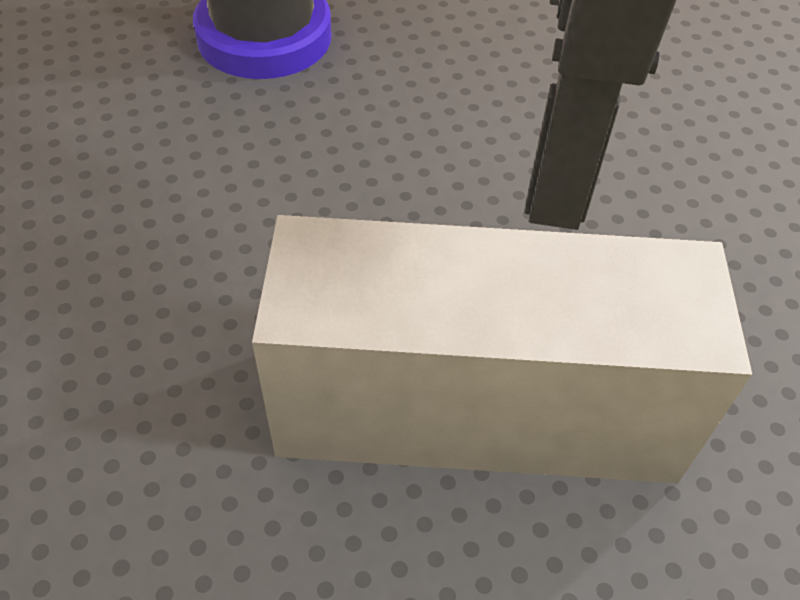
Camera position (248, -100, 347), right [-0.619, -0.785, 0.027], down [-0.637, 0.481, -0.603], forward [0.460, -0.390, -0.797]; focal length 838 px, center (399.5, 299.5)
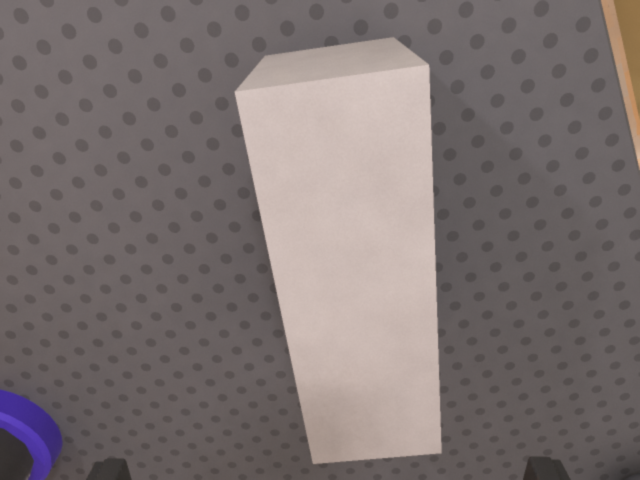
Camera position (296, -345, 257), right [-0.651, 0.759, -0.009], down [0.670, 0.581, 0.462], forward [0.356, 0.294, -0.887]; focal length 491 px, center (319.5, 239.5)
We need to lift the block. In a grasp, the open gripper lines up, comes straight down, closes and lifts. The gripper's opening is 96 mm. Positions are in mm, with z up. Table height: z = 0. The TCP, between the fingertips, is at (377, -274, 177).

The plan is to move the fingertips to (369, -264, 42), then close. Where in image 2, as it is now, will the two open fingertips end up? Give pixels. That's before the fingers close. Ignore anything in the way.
(254, 236) and (450, 234)

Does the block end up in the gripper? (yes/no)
yes
